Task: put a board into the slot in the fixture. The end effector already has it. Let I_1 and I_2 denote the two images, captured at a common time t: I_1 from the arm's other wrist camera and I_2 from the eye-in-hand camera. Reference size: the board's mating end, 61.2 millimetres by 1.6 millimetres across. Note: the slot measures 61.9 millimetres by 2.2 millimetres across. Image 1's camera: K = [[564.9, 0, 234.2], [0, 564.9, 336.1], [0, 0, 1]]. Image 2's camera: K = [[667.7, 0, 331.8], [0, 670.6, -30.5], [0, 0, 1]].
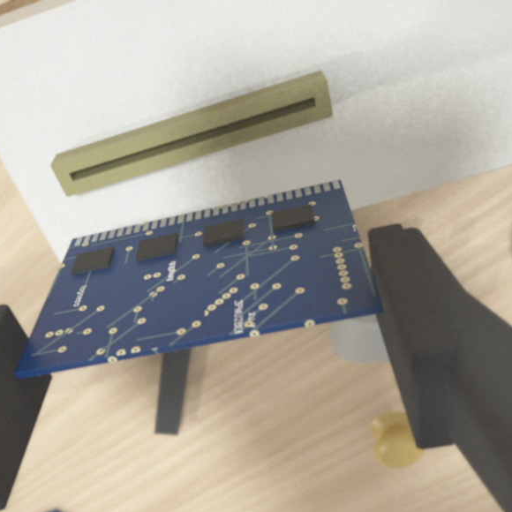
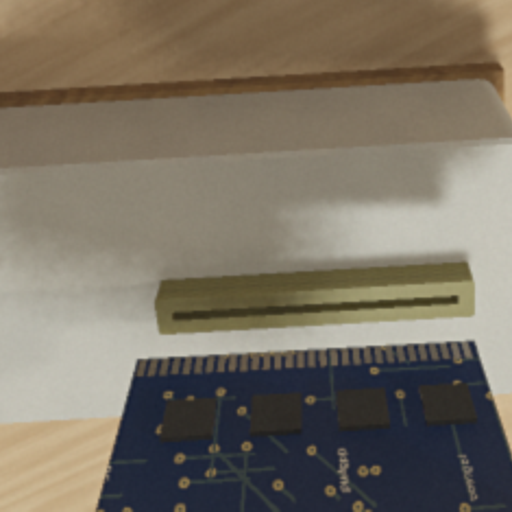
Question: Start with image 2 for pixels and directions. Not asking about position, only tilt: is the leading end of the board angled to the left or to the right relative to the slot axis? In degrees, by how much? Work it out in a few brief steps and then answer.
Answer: Leading end at (308, 352)
20 mm back along its center line: (310, 458)
If it were straight, that would be at (305, 458)
The difference has a component of 5.8 px to the right
At about 6.53 px/mm, that's 5.8 / 6.53 = 0.9 mm
Its back end leans asin(0.9 / 20) = 3° that way, so its leading end points to the left
=> left, 3°
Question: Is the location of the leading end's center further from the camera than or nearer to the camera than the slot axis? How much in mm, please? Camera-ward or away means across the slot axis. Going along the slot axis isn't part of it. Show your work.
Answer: Image 2: leading end at (308, 352), slot at (315, 308)
Image 1: leading end at (202, 212), slot at (189, 140)
Let g be the gap along the axis, d the offset away from image 2's camera, and s the offset to the right in image 2
s ≈ -1.3 mm
In image 2 it looks 7.1 mm out along the axis: 0.67 g + 0.74 d = 7.1
In image 1 it looks 14.8 mm out along the axis: 0.35 g - 0.89 d + 0.28 s = 14.8
Solving: g = 20.5 mm, d = -9.0 mm
=> nearer, 9.0 mm
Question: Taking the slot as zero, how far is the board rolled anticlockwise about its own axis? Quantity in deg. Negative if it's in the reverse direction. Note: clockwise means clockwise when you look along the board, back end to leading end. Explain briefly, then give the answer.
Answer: Across its leading end, its midline runs from (143, 361) to (468, 343)
Matched to the slot, that would run from (144, 367) to (468, 336)
So it's rolled about 3° clockwise
=> -3
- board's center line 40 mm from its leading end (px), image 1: (191, 326)
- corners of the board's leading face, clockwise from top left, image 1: (76, 237), (335, 180), (336, 186), (79, 243)
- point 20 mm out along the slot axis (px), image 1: (187, 175)
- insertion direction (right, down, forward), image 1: [-0.04, -0.63, 0.77]
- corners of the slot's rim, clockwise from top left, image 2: (173, 312), (456, 295), (456, 304), (175, 320)
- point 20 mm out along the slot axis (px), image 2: (314, 388)
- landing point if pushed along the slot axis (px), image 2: (310, 272)
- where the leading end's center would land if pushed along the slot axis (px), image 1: (202, 174)
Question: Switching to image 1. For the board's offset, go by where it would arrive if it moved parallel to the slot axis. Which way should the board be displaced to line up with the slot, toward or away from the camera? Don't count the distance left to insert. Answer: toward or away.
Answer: toward
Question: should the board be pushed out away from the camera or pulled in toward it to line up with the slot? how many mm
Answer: pulled in toward the camera, 8.3 mm
